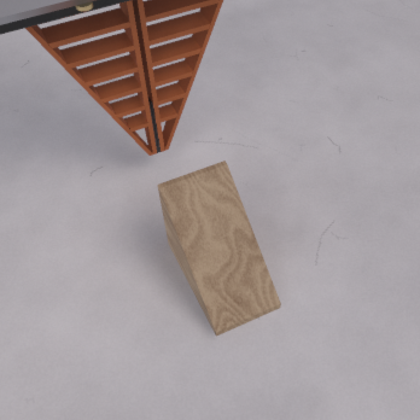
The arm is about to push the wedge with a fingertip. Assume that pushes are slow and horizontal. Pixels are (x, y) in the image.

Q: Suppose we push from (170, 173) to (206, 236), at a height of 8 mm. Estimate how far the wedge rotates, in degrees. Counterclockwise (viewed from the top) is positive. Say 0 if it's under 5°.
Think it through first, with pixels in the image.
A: In the image, it goes mostly down.
The center of mass is at (213, 243). Projected to the push's height, it's at (214, 250).
The push's line passes through the center of mass.
Pushing down, through the center of mass, slides it with almost no turn.
Answer: 0
